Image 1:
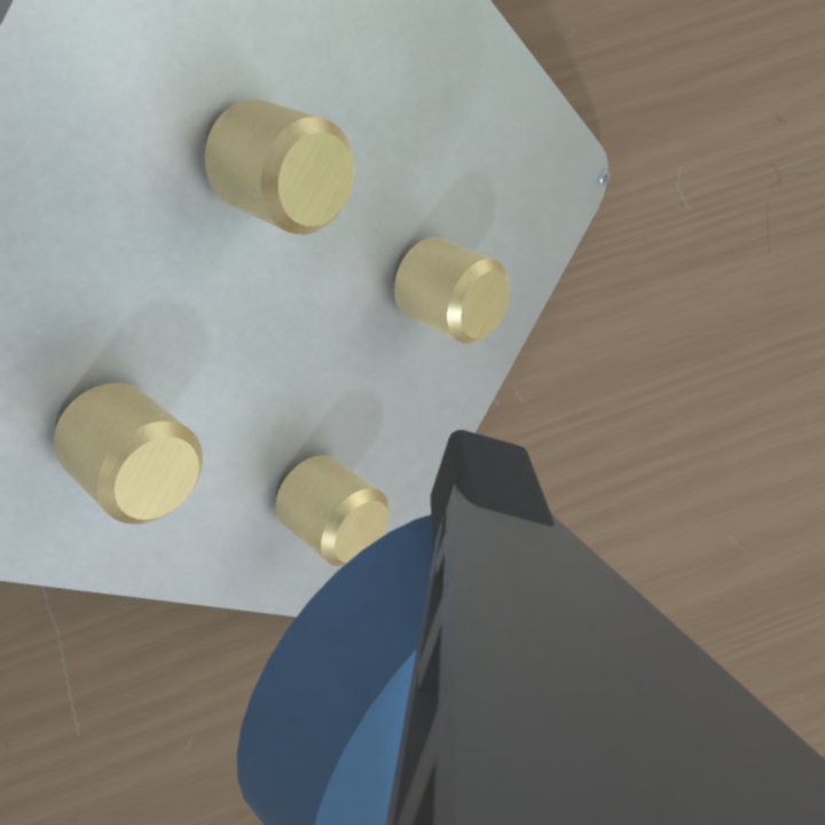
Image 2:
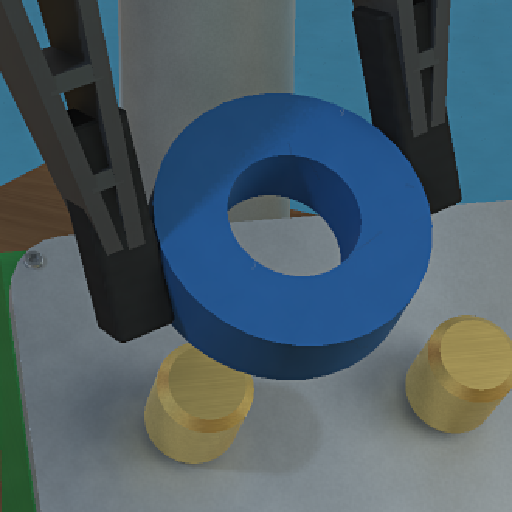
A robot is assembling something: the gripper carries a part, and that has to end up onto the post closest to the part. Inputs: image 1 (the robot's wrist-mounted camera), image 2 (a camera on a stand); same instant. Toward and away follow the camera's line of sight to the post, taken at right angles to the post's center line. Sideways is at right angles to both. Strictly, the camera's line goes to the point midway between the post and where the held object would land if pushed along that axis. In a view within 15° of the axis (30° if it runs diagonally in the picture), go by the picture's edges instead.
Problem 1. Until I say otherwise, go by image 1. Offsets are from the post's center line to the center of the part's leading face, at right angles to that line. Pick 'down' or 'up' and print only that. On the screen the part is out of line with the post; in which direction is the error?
up
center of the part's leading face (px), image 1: [389, 669]
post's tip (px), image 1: [158, 478]
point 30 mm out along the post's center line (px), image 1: [258, 569]
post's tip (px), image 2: [207, 382]
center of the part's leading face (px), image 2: [276, 253]
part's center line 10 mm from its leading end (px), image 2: [289, 225]
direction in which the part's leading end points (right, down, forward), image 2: [-0.19, 0.51, 0.84]
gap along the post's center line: 57.5 mm
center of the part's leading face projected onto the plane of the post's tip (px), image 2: [215, 385]
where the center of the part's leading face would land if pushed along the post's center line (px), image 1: [166, 471]
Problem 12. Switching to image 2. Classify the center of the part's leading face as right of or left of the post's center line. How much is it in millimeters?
right, 1.7 mm
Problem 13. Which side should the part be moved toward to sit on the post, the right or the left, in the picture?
left
